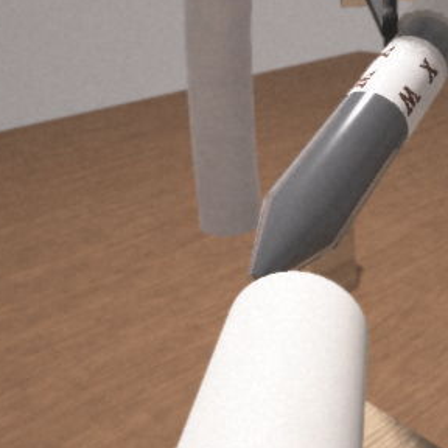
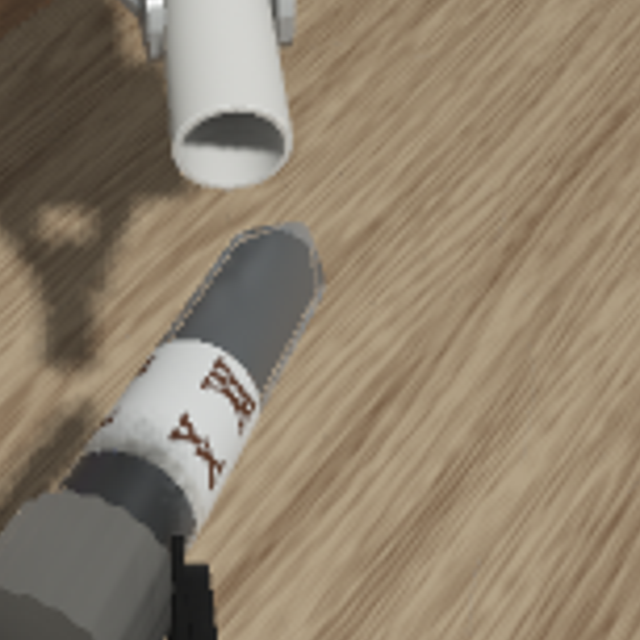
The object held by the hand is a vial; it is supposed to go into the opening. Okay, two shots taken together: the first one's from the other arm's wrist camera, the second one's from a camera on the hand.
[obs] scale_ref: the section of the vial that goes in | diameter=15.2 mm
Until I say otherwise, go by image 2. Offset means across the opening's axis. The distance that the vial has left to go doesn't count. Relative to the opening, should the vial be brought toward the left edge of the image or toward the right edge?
It should be brought toward the left edge.

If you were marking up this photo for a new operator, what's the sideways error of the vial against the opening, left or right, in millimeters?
Right, 8 mm

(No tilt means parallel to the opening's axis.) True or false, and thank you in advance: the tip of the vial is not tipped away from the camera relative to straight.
False

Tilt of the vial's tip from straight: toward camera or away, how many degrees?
Away, 25°

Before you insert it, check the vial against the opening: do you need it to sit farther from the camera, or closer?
Closer

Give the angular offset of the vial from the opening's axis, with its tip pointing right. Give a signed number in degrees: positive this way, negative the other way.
20

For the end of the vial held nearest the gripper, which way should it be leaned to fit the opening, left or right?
right
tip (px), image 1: (257,282)
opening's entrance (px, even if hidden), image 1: (297,332)
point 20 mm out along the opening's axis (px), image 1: (313,258)
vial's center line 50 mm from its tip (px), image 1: (385,105)
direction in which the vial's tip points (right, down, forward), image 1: [-0.47, 0.56, -0.68]
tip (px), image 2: (298,232)
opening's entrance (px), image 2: (232,149)
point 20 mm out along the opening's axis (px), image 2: (244,246)
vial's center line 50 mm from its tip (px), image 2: (182,421)
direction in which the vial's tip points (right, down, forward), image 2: [0.40, -0.45, 0.80]
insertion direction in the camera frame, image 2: [-0.01, -0.76, 0.65]
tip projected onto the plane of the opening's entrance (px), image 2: (286,157)
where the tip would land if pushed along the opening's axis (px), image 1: (235,343)

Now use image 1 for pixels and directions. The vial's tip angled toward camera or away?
away

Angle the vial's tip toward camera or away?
toward
